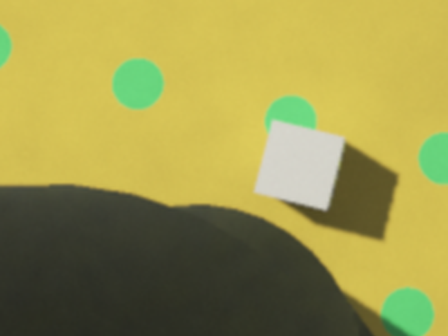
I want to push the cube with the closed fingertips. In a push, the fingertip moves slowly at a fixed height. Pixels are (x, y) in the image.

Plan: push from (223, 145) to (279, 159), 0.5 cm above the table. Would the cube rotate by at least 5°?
No.
